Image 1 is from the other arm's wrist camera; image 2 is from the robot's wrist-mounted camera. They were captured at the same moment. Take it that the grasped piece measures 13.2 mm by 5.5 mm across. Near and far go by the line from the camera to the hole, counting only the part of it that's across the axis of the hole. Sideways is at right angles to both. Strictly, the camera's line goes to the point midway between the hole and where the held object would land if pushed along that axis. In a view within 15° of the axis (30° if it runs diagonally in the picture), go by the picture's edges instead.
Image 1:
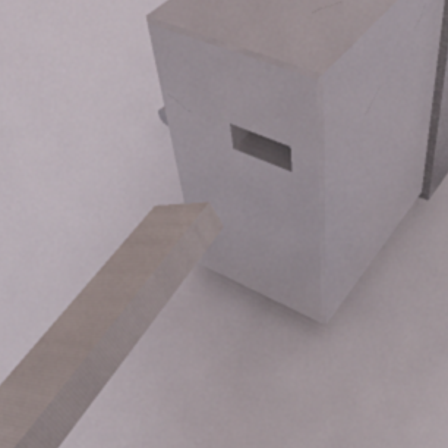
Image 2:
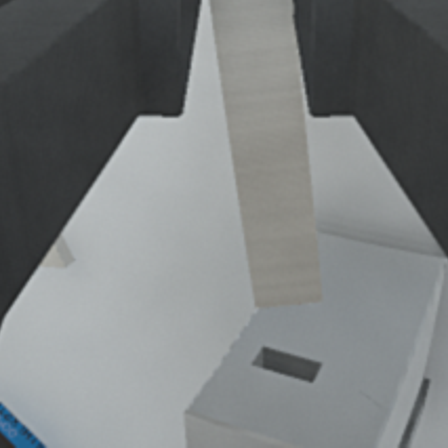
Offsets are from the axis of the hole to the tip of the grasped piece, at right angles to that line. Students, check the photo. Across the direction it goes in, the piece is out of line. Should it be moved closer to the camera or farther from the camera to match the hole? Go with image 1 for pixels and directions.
Farther
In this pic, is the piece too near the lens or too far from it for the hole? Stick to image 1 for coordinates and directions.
Too near
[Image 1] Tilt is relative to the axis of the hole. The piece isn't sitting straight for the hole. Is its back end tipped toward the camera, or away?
Toward
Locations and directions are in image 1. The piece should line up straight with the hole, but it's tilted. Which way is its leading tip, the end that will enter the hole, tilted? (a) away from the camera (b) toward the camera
a
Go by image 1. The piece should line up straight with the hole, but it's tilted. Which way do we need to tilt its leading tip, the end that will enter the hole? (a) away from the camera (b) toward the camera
b
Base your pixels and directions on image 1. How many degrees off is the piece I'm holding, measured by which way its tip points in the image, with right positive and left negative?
-5°
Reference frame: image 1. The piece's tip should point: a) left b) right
b
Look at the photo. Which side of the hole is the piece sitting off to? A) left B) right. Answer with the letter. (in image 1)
A
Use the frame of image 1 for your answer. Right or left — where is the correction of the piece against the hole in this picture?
Right
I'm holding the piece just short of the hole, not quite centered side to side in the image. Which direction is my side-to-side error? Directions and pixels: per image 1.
Leftward.
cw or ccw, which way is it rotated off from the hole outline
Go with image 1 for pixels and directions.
ccw
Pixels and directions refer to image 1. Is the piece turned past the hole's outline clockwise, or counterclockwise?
counterclockwise
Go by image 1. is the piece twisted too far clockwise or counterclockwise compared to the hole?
counterclockwise
